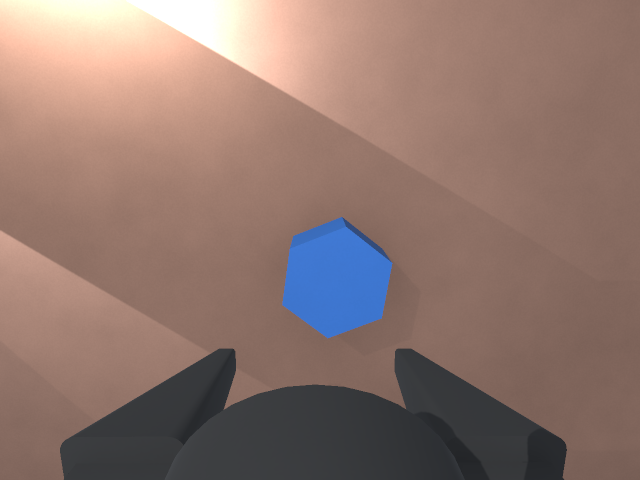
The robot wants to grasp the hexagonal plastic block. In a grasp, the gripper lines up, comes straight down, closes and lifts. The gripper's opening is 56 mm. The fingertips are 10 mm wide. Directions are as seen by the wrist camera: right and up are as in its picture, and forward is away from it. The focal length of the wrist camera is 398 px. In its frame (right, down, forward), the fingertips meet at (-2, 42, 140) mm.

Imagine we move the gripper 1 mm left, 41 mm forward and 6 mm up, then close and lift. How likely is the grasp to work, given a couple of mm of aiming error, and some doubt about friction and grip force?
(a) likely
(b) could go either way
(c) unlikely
c

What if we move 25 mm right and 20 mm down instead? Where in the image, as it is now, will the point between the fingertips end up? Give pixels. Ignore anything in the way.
(386, 415)

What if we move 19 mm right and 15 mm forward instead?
(364, 348)
